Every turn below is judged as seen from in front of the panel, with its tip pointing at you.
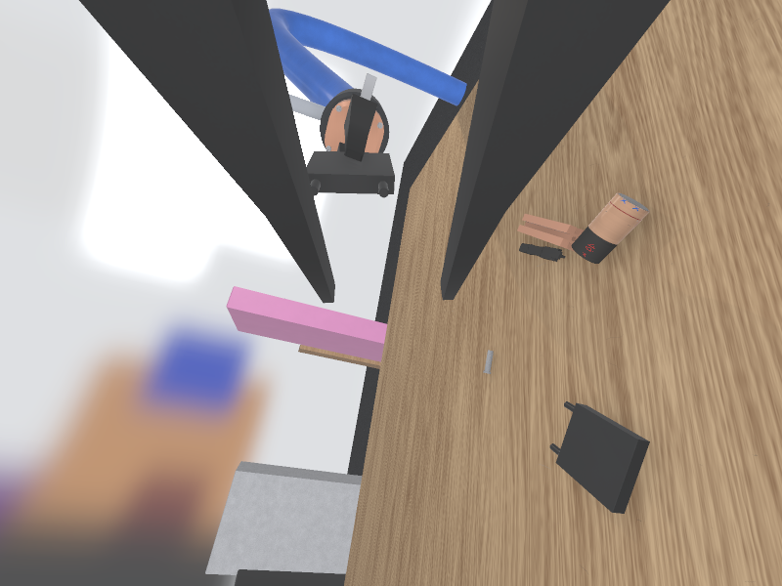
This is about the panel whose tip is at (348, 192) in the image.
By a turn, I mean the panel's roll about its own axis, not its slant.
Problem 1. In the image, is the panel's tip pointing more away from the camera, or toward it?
Toward

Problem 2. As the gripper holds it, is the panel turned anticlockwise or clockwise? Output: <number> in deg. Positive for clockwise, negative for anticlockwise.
-18

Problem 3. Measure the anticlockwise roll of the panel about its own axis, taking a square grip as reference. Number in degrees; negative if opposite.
18
